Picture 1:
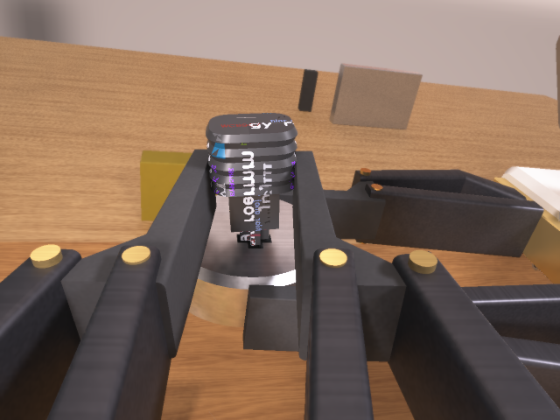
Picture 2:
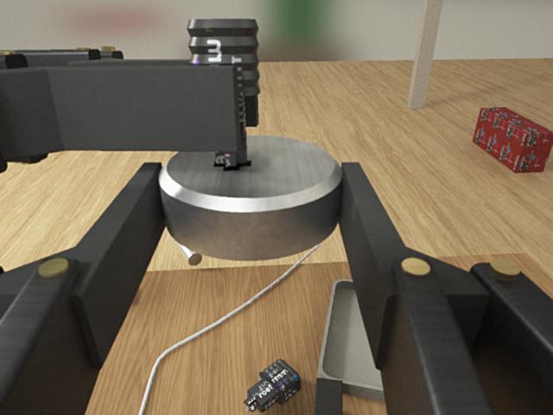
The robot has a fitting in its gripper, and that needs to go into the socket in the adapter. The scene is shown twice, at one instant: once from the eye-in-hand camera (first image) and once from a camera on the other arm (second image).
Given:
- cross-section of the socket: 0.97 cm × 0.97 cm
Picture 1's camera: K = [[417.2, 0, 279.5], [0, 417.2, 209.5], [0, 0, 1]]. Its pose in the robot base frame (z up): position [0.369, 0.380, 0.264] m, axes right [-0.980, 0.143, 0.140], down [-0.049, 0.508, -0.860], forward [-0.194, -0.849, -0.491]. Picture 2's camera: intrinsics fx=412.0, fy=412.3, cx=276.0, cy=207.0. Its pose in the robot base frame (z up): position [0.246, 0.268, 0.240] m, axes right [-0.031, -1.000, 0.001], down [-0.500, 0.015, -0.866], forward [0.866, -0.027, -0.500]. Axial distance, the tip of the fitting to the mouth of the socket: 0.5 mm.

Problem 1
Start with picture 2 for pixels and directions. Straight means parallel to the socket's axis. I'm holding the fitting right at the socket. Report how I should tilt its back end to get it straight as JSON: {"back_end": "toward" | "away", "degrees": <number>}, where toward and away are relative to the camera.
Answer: {"back_end": "toward", "degrees": 6}
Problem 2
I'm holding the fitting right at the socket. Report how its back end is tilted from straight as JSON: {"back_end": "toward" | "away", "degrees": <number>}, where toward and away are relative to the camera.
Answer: {"back_end": "away", "degrees": 6}
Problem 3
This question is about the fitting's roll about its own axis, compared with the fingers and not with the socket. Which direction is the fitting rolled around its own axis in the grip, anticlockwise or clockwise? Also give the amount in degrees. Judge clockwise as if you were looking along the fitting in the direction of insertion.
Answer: 8° anticlockwise
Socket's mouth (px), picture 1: (254, 238)
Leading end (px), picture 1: (254, 237)
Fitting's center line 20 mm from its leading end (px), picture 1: (252, 177)
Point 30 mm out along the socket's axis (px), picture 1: (262, 144)
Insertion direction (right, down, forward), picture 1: [-0.11, 0.86, 0.50]
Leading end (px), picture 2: (231, 161)
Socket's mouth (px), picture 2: (232, 163)
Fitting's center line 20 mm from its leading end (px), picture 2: (227, 86)
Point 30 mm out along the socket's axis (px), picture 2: (226, 48)
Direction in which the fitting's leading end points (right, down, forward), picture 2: [0.01, 0.92, 0.38]
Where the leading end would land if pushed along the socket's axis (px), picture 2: (232, 163)
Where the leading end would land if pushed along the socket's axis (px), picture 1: (254, 238)
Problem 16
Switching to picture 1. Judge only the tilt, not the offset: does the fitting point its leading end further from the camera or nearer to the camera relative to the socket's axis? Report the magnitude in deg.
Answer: 1° further
